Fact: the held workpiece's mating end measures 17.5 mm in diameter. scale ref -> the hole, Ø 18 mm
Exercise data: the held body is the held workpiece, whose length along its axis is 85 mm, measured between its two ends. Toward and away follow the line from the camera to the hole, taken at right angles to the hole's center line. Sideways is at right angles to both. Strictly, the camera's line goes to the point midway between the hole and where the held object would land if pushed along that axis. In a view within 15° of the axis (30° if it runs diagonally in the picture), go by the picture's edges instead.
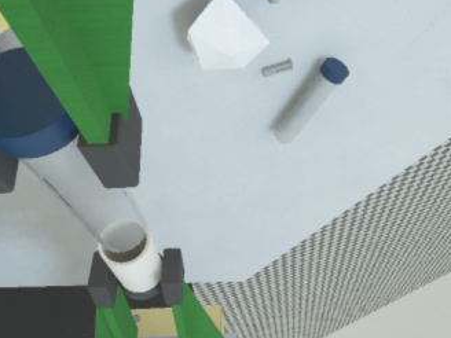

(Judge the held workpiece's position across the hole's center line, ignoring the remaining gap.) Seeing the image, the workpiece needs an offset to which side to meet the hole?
The left
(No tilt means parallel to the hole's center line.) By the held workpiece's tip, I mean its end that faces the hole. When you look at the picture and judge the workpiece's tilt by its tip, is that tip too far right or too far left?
The tip is too far right.
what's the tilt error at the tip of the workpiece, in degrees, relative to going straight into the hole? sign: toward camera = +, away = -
-3°
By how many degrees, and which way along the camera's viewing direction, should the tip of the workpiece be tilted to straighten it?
3° toward the camera
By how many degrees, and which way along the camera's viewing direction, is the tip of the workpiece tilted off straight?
3° away from the camera
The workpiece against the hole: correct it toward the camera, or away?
away
